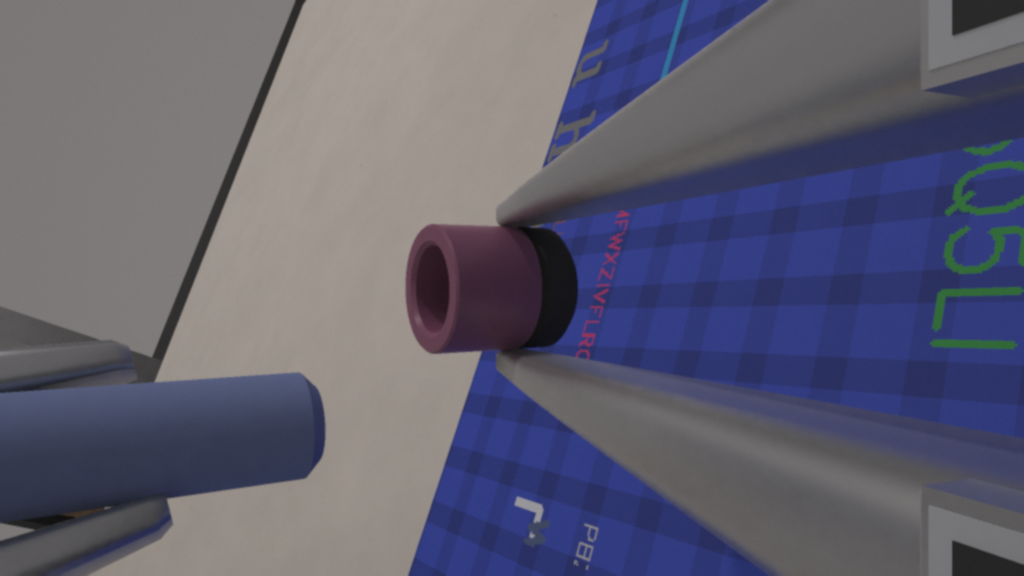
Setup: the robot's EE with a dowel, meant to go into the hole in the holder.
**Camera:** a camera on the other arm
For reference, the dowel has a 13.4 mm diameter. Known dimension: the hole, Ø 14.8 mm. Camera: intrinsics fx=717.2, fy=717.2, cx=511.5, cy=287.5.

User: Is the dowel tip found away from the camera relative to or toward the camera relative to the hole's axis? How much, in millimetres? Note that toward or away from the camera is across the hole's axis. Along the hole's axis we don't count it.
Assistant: Toward, 17.1 mm
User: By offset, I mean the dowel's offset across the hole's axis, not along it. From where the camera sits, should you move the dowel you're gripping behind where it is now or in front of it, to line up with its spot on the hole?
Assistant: Behind
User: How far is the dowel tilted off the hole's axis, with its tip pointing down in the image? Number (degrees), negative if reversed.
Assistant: 0
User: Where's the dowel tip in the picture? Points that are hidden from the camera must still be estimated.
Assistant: (315, 423)
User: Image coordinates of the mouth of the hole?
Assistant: (428, 289)
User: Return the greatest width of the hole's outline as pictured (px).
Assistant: 88 px
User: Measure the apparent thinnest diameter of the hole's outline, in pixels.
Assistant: 36 px
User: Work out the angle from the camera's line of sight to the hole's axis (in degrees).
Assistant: 66°
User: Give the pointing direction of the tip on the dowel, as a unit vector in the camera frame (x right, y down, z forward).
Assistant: [0.86, -0.01, 0.50]
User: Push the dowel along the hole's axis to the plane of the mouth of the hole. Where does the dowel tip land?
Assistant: (482, 405)
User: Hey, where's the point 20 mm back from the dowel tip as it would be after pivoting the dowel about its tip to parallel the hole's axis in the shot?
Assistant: (139, 442)
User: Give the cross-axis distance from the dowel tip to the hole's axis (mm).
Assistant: 25.2 mm
